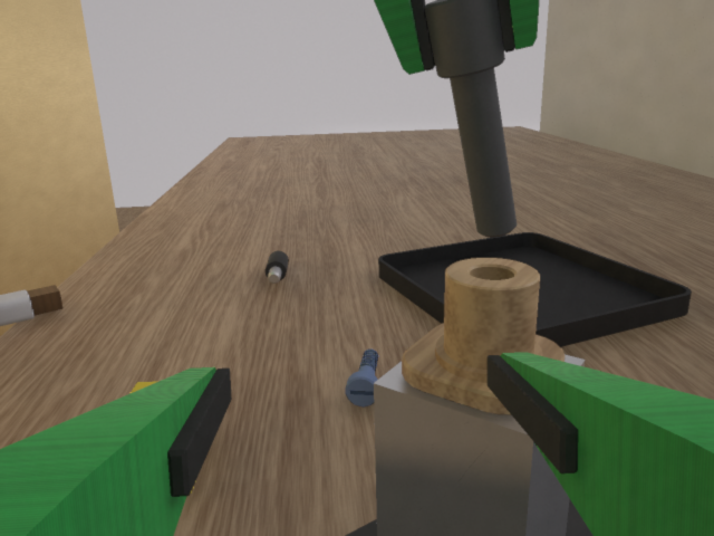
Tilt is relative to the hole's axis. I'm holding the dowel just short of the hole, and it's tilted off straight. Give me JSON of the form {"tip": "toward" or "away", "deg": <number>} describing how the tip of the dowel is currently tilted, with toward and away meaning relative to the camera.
{"tip": "away", "deg": 9}
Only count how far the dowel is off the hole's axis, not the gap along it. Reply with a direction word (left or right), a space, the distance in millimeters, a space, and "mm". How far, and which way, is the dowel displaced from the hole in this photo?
right 0.7 mm
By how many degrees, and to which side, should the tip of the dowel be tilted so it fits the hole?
11° to the left
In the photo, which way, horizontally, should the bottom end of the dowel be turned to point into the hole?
Left
